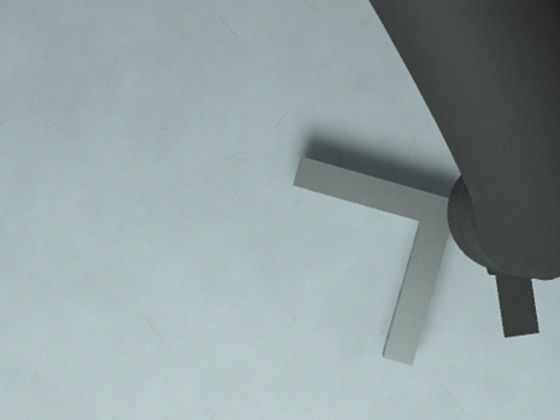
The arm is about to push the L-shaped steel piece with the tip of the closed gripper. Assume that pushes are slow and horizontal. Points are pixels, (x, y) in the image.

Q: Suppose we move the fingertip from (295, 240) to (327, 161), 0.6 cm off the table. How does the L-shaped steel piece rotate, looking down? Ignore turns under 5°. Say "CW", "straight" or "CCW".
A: CW
